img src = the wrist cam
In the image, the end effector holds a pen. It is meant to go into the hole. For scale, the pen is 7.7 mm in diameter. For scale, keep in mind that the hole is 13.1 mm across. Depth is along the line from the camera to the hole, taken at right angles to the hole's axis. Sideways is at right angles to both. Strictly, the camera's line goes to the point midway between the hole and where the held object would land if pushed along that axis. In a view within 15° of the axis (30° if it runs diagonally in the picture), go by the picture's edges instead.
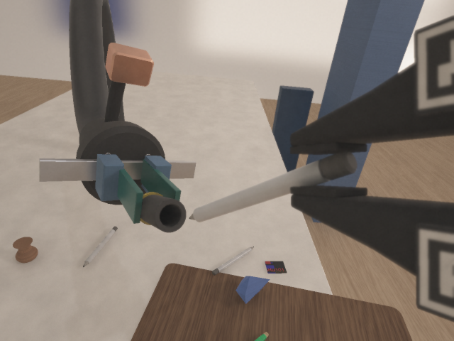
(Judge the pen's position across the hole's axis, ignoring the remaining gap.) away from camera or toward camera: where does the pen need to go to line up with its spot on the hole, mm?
toward camera, 5.2 mm
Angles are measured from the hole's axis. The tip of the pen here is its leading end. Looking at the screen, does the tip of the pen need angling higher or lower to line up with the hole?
Higher
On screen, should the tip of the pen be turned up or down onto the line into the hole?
up
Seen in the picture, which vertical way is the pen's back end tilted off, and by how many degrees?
Up, 20°
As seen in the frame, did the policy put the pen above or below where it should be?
Above
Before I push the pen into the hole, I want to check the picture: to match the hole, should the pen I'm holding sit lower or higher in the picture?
lower
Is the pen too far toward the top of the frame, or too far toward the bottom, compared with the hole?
Too far toward the top
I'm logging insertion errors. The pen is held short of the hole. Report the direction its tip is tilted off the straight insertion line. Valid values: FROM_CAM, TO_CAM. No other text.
TO_CAM
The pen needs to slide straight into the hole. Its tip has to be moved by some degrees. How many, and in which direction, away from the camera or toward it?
2 degrees, away from the camera.
